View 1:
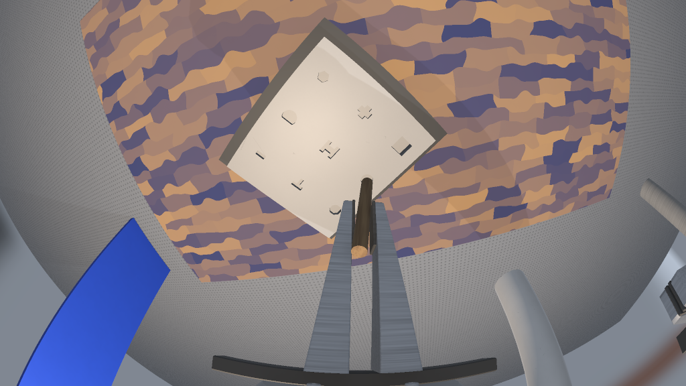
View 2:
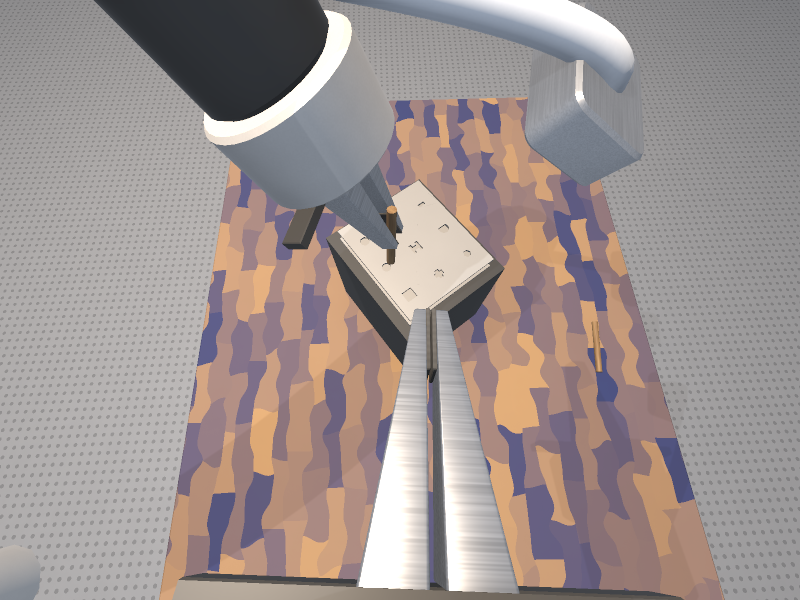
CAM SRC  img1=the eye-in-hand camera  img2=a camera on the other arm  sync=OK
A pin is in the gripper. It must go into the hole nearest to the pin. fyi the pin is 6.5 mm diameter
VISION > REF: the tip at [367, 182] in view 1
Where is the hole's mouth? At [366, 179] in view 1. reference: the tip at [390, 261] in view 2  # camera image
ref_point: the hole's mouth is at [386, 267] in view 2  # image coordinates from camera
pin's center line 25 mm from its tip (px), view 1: [364, 206]
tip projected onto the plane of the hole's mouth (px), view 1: [365, 174]
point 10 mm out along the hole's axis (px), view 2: [386, 261]
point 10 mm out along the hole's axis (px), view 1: [368, 187]
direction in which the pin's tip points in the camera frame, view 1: [0.13, -0.50, 0.85]
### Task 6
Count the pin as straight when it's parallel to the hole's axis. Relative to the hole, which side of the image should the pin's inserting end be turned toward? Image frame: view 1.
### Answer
Left
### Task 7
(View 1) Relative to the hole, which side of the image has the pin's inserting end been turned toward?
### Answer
Right
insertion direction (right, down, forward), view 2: [-0.01, 0.35, 0.94]
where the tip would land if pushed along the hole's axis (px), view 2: [391, 267]
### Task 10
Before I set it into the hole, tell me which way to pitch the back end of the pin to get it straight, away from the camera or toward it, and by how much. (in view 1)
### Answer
Away from the camera by 2°
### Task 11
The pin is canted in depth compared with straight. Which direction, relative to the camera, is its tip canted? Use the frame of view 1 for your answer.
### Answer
Away from the camera
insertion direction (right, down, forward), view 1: [0.01, -0.51, 0.86]
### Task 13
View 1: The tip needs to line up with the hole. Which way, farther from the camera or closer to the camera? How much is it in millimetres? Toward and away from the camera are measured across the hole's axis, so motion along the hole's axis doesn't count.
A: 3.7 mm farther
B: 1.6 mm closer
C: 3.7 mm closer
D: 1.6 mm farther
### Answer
A
